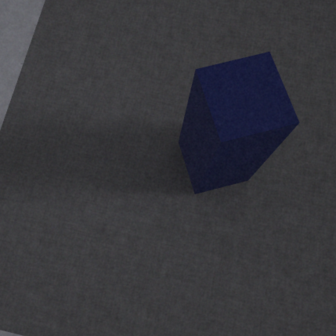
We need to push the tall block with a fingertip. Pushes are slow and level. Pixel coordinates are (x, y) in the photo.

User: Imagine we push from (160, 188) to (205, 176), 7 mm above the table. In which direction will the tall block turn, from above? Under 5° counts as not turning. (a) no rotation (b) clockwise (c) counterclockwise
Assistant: c
